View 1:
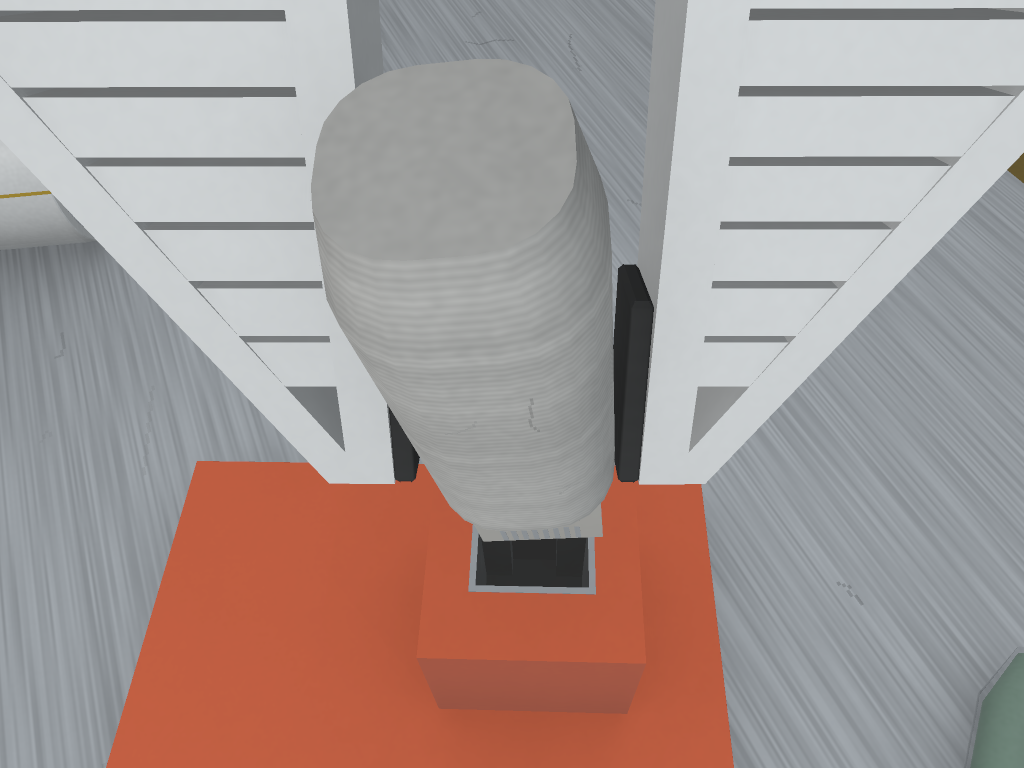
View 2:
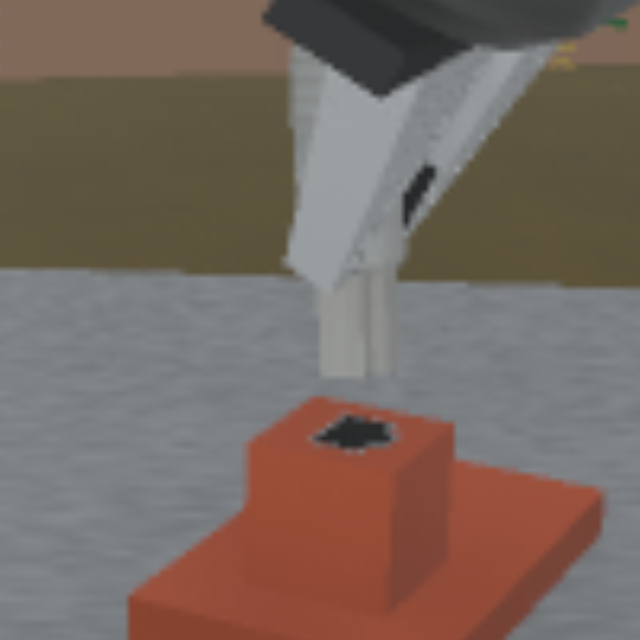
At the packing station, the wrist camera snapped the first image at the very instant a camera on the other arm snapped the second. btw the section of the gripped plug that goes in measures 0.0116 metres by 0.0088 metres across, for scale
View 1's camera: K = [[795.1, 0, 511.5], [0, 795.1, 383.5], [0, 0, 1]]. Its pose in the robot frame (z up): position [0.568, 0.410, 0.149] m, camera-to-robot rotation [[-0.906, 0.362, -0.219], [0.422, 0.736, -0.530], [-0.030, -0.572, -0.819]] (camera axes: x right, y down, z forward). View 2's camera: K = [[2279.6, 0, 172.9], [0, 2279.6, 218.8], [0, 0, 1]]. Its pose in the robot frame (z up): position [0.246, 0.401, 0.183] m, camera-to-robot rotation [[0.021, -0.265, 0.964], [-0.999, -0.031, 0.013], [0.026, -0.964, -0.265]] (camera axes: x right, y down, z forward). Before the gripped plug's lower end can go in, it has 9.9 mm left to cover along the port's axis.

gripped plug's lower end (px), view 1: (542, 507)
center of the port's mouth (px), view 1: (532, 555)
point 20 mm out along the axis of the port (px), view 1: (530, 465)
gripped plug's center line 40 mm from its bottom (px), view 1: (478, 280)
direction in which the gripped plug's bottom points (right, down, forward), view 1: [0.12, 0.45, 0.89]
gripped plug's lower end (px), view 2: (359, 371)
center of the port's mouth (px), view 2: (352, 433)
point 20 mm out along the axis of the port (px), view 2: (359, 300)
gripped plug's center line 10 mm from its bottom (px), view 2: (355, 301)
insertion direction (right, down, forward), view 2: [-0.03, 0.96, 0.27]
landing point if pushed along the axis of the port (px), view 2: (355, 436)
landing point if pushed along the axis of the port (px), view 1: (542, 547)
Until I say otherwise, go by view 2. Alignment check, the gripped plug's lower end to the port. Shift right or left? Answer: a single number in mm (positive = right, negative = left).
-0.5
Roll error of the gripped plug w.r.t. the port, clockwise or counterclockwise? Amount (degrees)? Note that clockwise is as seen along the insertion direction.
counterclockwise, 2°
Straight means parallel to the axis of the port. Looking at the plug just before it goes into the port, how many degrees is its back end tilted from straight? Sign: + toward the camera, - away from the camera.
-8°
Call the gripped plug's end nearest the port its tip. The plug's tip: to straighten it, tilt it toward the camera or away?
Away, by 8°.
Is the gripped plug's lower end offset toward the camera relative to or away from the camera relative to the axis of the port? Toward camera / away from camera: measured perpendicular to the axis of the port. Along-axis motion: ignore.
toward
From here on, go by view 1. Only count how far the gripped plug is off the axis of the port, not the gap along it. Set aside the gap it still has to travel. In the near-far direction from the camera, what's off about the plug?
It's too far from the camera.
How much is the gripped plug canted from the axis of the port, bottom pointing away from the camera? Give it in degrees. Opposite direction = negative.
8
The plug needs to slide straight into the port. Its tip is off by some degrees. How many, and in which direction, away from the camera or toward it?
8 degrees, away from the camera.
